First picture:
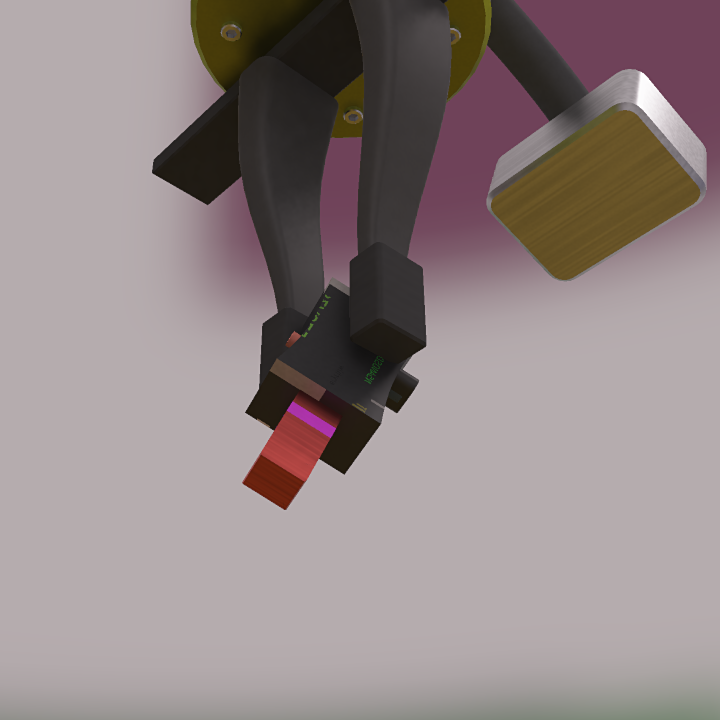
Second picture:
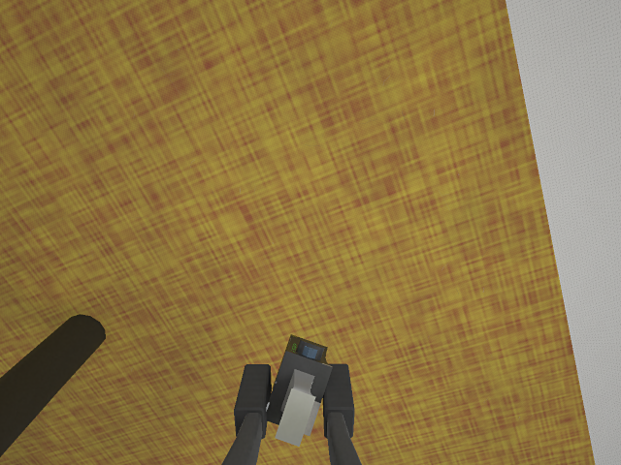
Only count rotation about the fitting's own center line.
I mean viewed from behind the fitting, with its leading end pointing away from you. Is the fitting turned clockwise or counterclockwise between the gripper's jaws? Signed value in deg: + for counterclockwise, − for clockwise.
-19
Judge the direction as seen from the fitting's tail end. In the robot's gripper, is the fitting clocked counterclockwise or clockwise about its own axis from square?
clockwise
